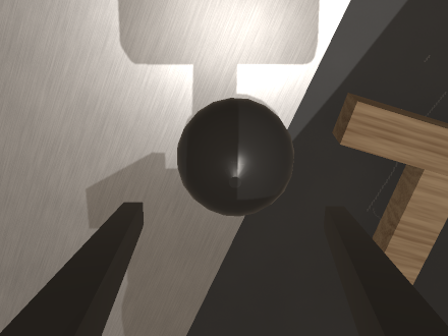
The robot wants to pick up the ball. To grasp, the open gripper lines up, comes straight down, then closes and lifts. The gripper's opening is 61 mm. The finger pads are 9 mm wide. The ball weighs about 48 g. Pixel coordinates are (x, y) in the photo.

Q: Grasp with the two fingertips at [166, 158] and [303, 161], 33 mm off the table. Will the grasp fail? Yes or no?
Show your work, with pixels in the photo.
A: Way in: clear.
The fingers overlap it by 21 mm from their tips.
Width at the pads: 51 mm
Once gripped, the pads press on it about 10° from head-on.
Weight: about 48 g
Center of mass: [235, 156], 1 mm horizontally from the middle of where it's gripped
The pads can hold that.
Answer: No
